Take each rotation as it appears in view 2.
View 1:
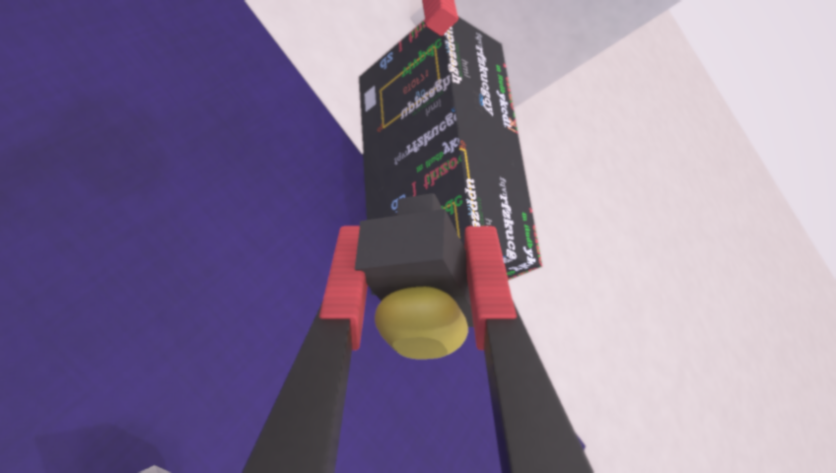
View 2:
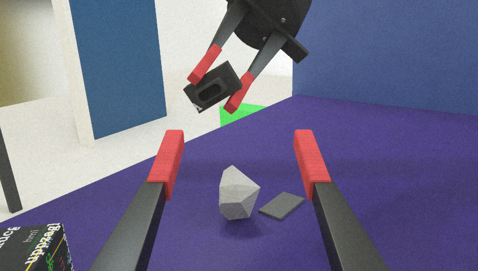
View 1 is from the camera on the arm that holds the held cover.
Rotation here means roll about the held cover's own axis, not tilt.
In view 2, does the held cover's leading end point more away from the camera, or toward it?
toward

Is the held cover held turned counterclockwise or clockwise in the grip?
clockwise

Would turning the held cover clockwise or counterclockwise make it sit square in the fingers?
counterclockwise
